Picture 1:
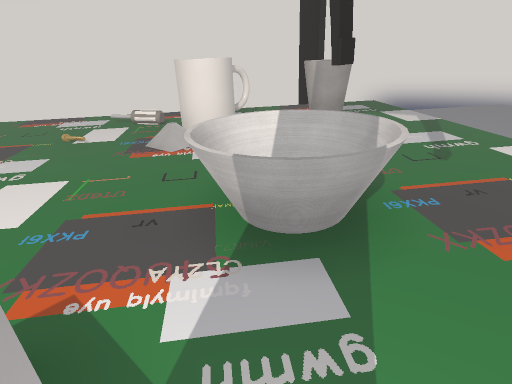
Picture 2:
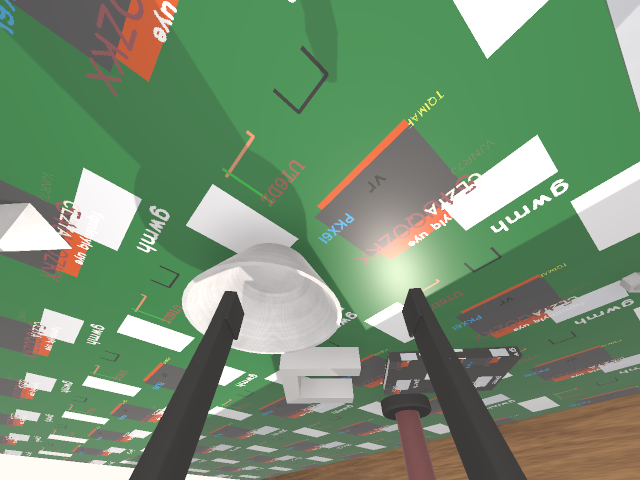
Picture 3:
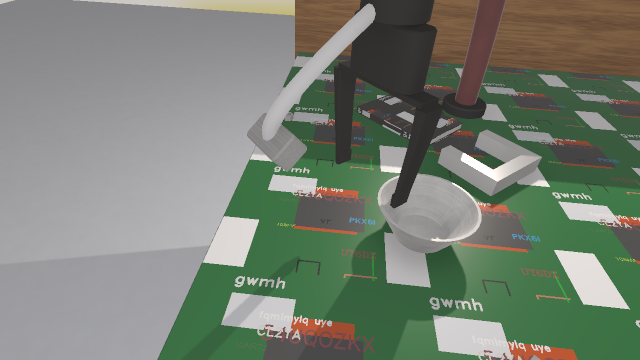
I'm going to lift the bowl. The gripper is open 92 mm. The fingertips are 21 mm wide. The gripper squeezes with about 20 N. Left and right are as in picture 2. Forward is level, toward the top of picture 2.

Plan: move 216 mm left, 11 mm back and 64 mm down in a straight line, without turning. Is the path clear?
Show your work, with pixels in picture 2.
Path of the gripper's tip: (322, 301) to (46, 244)
Height above the table: 84 mm to 21 mm
After 113 mm, a finger hits the bowl at (230, 263).
Answer: No.
